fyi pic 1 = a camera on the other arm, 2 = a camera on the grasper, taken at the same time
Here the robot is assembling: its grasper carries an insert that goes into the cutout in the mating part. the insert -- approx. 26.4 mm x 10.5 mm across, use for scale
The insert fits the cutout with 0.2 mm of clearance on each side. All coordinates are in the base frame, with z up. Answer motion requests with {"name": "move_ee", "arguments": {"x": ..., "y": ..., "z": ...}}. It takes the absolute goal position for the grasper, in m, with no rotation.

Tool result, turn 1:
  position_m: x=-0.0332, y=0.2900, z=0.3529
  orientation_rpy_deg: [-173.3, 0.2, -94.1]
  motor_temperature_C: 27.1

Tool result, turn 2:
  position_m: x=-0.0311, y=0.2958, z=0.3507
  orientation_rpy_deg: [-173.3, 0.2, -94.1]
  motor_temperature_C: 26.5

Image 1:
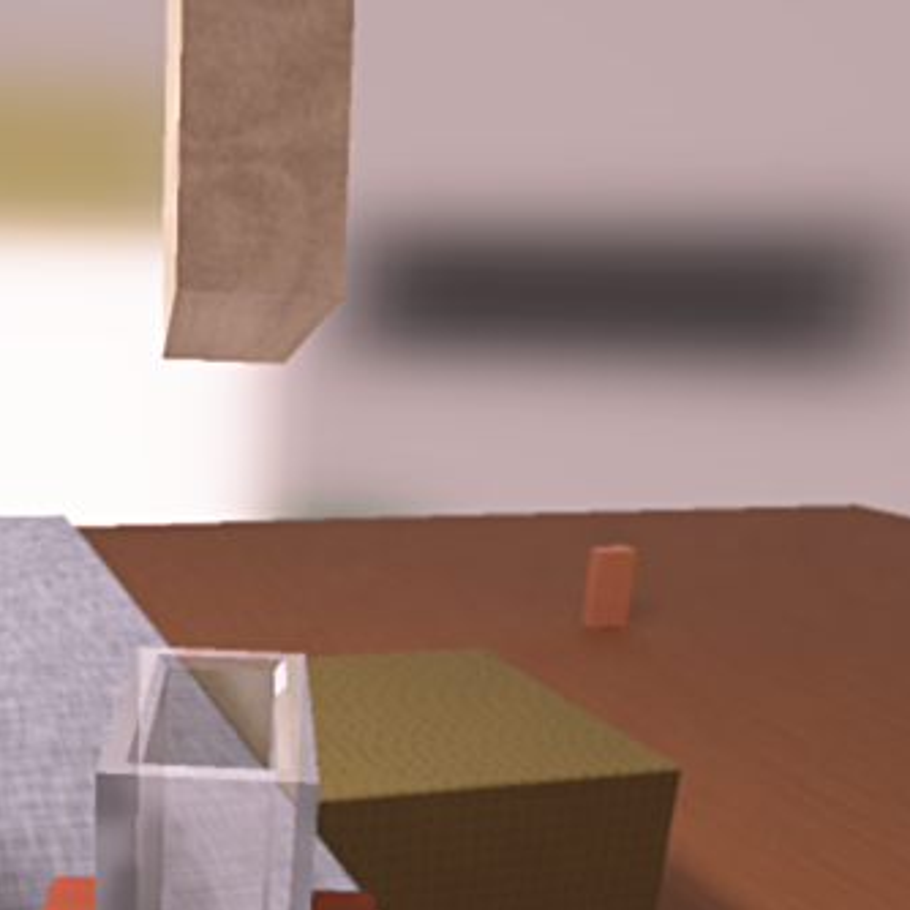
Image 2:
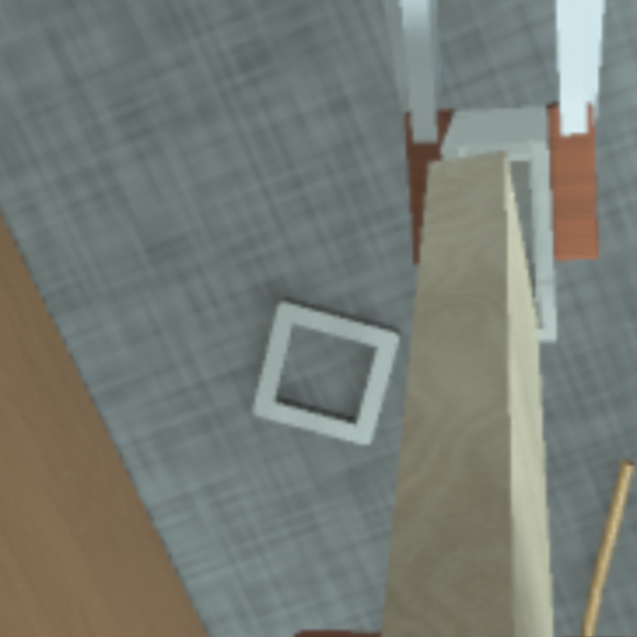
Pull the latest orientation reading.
[-173.3, 0.2, -94.1]
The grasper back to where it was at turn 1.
{"name": "move_ee", "arguments": {"x": -0.0332, "y": 0.2900, "z": 0.3529}}
